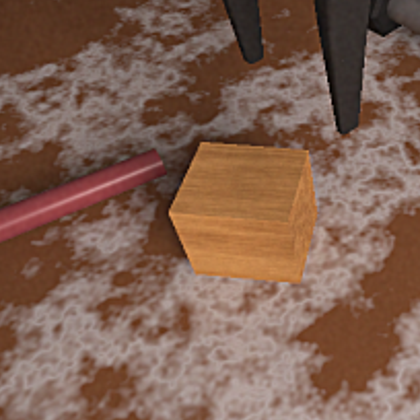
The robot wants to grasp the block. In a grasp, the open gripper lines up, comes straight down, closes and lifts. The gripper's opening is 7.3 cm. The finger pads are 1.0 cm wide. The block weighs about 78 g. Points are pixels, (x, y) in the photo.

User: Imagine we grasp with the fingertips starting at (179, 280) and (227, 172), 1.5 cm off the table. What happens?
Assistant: It's held firmly, and lifts cleanly.
